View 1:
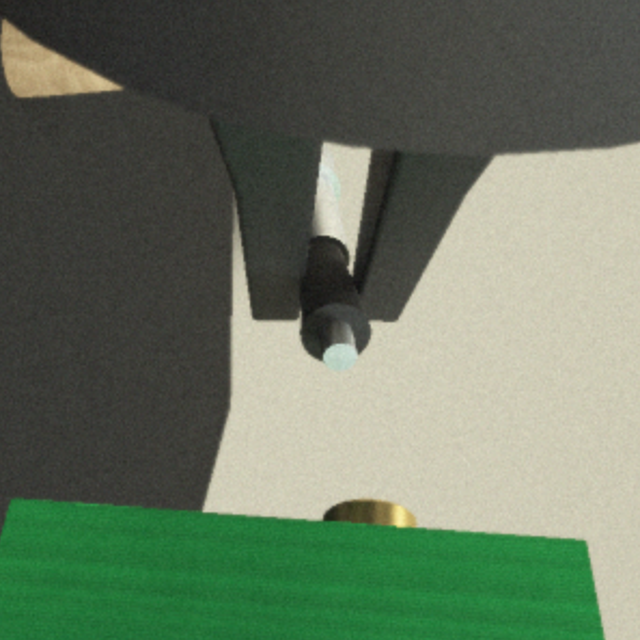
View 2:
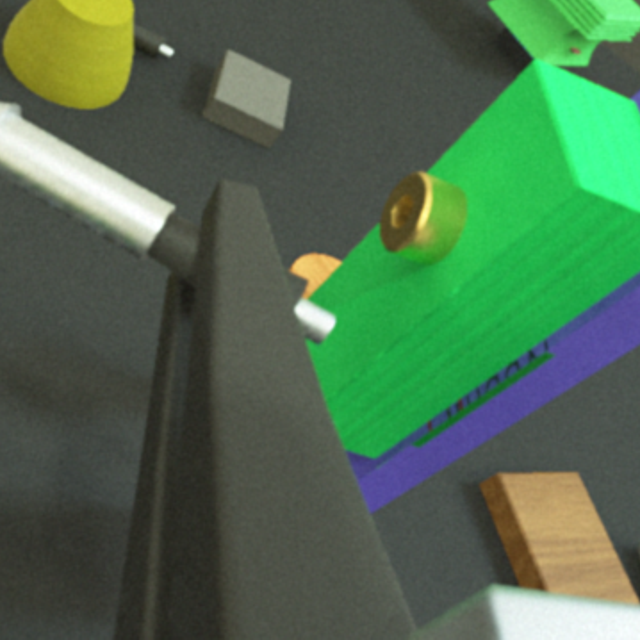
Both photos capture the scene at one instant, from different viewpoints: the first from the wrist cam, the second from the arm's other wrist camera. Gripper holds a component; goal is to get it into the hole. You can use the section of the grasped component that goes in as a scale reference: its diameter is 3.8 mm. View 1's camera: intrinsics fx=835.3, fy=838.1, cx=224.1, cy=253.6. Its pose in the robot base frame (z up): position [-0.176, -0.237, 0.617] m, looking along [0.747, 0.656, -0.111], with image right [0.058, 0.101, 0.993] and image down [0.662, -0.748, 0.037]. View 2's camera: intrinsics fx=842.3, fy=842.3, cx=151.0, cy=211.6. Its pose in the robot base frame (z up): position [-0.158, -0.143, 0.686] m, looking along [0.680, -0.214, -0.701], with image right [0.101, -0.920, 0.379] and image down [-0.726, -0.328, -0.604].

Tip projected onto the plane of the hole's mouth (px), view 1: [338, 433]
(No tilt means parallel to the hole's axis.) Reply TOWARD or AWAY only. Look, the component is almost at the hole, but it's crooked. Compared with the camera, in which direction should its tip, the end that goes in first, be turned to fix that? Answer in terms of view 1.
AWAY
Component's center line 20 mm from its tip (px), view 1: [323, 266]
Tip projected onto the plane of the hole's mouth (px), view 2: [396, 354]
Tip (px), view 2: [326, 331]
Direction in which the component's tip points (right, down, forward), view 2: [0.86, 0.50, -0.11]
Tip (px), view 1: [339, 357]
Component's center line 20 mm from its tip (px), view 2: [171, 241]
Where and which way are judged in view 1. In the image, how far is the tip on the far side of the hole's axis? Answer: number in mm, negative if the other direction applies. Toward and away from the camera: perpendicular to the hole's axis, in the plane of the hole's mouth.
-19
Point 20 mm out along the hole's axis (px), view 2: [259, 156]
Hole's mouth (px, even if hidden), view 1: [369, 518]
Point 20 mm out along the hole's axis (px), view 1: [367, 372]
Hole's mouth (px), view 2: [402, 210]
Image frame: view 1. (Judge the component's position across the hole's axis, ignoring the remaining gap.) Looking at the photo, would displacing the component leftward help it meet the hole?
No
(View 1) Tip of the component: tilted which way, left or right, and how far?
7° to the right
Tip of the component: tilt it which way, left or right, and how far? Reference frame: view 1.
7° to the left
